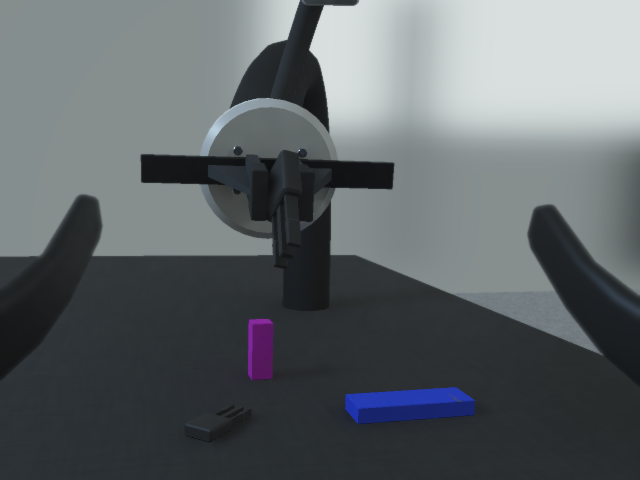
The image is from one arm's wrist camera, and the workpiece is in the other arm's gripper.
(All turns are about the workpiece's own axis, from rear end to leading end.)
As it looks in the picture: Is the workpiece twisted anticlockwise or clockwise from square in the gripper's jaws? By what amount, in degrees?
17° clockwise
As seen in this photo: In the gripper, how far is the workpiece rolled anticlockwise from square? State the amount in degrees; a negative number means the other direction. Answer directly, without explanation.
-17
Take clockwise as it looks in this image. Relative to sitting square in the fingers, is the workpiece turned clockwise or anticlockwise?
Clockwise
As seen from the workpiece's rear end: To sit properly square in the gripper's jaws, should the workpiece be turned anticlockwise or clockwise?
Clockwise
